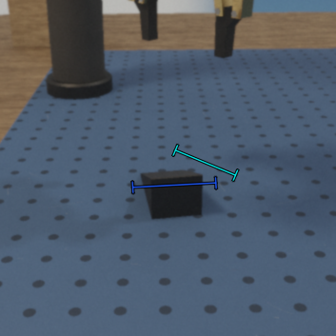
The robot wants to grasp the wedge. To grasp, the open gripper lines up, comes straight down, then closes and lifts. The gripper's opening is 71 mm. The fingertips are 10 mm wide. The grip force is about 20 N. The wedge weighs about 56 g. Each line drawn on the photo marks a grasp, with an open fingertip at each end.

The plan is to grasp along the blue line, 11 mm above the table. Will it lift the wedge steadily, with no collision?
Yes.
